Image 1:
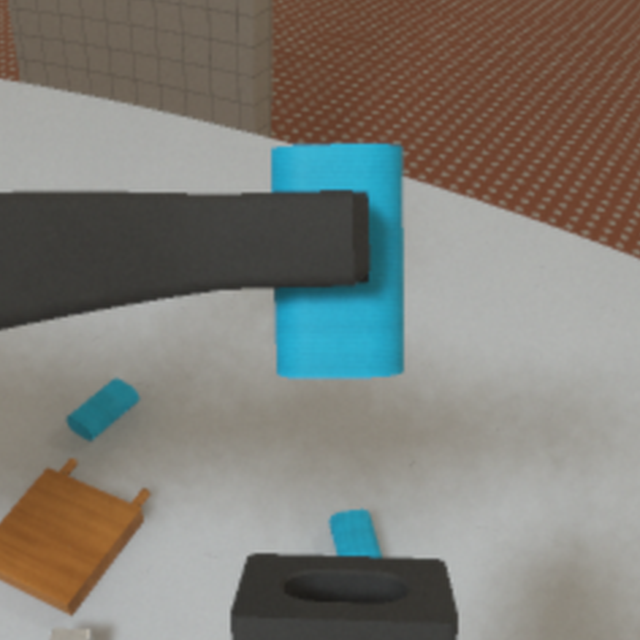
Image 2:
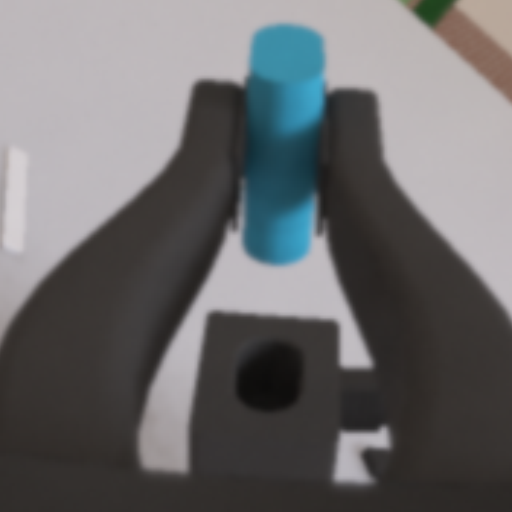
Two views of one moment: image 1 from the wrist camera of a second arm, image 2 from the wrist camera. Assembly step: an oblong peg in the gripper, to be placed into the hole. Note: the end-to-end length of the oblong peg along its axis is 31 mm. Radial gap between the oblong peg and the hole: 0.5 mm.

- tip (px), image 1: (340, 371)
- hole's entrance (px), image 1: (345, 585)
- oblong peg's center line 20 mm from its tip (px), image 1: (337, 225)
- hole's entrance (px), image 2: (268, 372)
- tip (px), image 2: (277, 229)
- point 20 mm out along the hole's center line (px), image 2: (274, 282)
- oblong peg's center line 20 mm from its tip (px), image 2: (283, 118)
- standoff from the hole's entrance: 31 mm
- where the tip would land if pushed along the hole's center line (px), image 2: (267, 378)
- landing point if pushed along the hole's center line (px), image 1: (334, 584)
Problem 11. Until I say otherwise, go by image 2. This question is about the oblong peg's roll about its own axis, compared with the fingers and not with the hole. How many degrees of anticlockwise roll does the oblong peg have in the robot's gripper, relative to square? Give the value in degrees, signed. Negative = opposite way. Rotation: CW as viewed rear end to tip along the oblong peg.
0
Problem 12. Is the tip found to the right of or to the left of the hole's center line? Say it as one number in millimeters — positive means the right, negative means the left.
0
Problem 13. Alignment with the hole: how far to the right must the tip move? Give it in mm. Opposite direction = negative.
0
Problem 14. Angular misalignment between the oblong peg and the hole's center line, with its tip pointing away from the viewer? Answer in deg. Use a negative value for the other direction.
3
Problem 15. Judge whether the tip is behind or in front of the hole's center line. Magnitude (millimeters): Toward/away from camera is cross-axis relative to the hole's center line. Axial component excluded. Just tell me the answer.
2 mm in front
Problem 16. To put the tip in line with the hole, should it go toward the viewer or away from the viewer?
away
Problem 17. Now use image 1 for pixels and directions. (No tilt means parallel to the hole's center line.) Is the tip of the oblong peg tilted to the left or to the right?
The tip is tilted to the right.
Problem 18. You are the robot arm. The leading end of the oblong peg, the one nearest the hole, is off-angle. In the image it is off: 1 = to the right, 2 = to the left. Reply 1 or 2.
1
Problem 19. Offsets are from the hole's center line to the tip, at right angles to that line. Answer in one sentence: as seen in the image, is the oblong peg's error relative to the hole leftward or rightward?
Its error is leftward.
